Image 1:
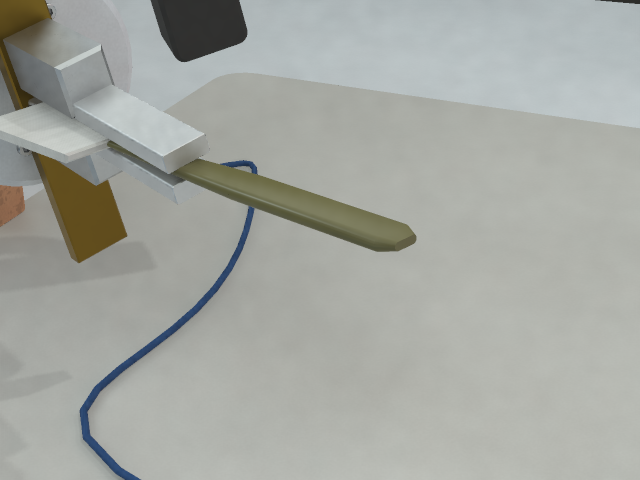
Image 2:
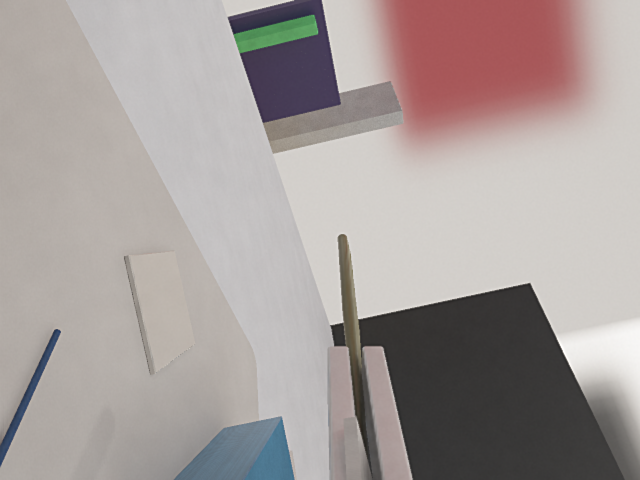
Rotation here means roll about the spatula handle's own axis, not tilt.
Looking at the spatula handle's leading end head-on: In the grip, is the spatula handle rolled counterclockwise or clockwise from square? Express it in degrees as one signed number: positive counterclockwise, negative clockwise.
-13

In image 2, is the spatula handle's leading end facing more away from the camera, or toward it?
away

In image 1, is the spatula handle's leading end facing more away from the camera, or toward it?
toward
